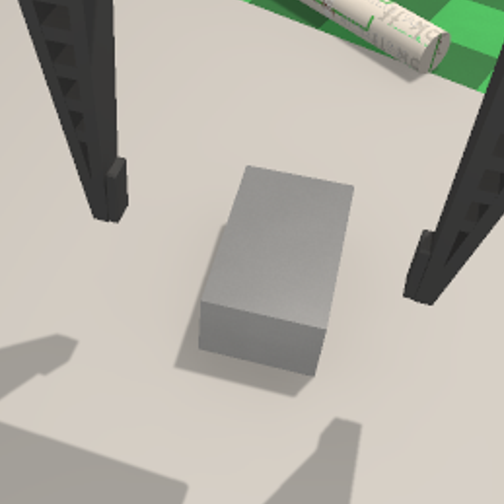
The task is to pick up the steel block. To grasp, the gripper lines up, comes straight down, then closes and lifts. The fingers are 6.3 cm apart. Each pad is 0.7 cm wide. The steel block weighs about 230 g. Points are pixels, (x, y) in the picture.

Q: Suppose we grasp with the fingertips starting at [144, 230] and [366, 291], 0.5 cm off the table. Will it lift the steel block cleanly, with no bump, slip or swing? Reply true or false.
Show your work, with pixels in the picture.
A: Way in: clear.
The fingers overlap it by 1.5 cm from their tips.
Width at the pads: 2.9 cm
Once gripped, the pads press on it about 5° from head-on.
Weight: about 230 g
Center of mass: [278, 265], 0.4 cm horizontally from the middle of where it's gripped
The pads can hold that.
Answer: true
